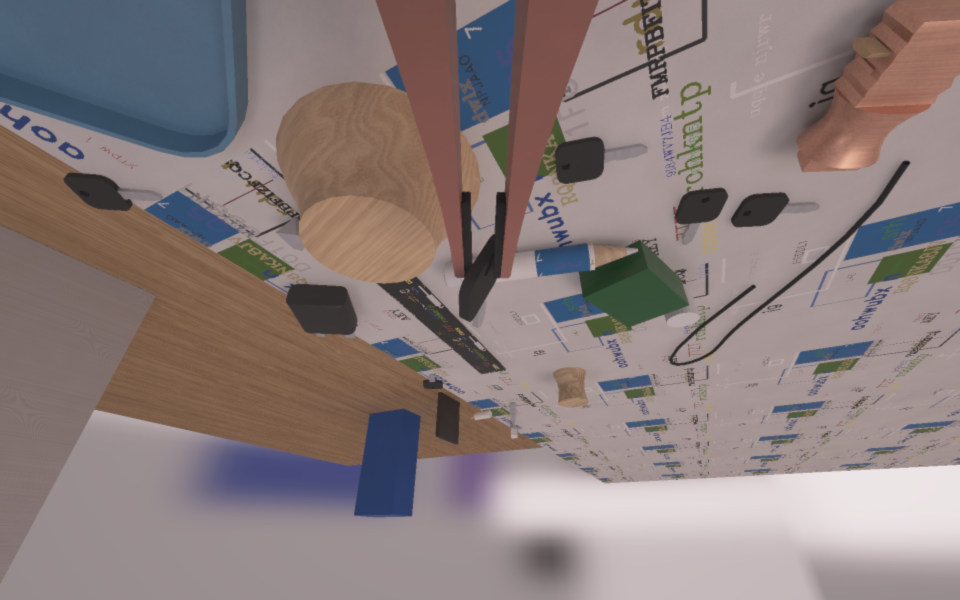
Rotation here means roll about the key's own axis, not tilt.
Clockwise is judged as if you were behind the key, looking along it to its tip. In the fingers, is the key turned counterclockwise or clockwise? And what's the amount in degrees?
27° clockwise

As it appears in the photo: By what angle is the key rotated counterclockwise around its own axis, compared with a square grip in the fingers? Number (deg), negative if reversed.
-27
